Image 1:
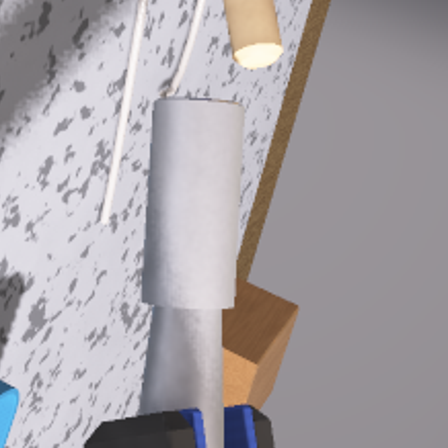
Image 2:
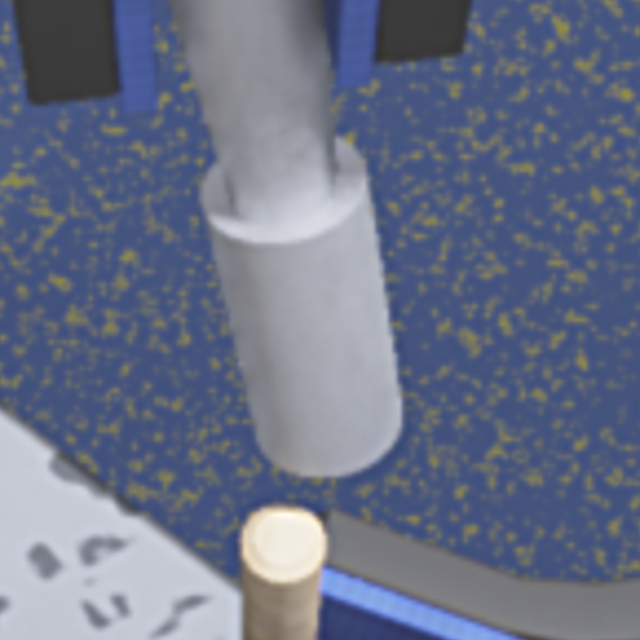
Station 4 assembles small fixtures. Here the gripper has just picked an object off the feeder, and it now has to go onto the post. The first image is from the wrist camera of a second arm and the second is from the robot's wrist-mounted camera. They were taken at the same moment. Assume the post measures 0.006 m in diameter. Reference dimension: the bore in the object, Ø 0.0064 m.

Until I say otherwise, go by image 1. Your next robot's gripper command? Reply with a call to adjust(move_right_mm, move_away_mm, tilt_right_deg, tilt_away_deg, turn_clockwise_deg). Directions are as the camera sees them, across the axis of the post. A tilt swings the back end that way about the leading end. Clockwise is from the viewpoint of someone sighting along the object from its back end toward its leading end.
adjust(7.6, 1.3, 12, -13, 0)
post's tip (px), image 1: (258, 61)
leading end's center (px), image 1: (199, 102)
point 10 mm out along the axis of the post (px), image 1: (272, 141)
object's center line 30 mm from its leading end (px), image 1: (183, 367)
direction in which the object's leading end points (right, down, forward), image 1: [0.06, -0.99, 0.10]
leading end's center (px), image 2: (328, 423)
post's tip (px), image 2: (283, 538)
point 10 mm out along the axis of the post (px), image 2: (286, 479)
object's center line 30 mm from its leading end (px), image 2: (267, 97)
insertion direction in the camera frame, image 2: [0.02, 0.43, 0.90]
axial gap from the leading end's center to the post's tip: 0.4 cm
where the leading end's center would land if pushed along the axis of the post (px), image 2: (326, 450)
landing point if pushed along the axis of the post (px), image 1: (194, 67)
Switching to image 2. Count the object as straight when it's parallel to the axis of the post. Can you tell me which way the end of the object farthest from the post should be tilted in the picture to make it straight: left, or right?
Right
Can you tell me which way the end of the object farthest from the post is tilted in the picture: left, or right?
Left
